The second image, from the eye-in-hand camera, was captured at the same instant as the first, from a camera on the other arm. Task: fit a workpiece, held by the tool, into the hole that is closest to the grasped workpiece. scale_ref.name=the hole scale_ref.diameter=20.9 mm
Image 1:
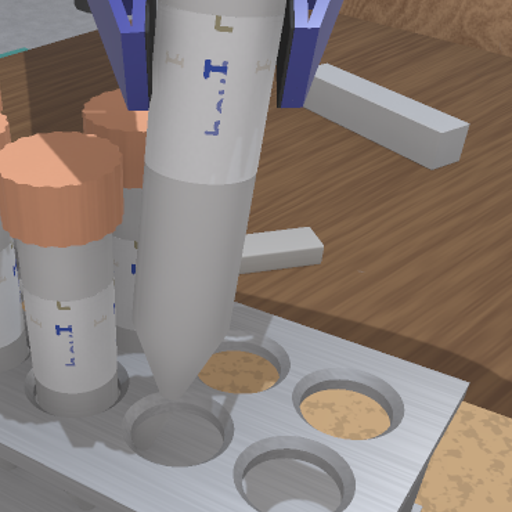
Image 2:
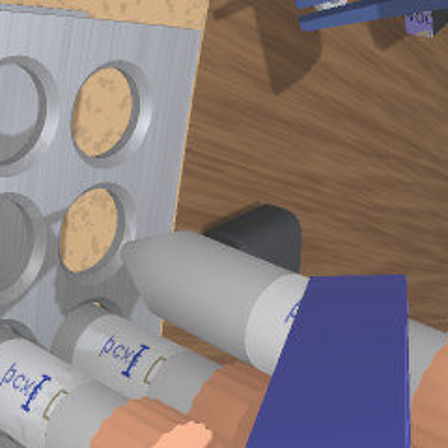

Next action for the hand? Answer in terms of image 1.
Swing the workpiece's back end 5° left and 6° to the near side, pivoting on its leading end. Shift the workpiece 0.16 cm right. Then guide it straight in.
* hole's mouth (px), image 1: [177, 426]
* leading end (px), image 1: [171, 393]
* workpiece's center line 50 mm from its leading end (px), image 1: [201, 155]
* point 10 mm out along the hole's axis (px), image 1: [178, 392]
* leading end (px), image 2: [128, 251]
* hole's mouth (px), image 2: [98, 234]
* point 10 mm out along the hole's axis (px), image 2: [127, 246]
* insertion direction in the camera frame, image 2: [-0.86, -0.29, 0.42]
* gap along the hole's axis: 0.97 cm
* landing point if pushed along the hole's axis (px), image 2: [100, 239]
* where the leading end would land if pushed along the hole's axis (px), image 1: [170, 426]
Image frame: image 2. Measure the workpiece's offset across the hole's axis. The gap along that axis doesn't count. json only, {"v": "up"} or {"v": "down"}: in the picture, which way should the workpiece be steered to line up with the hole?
{"v": "up"}
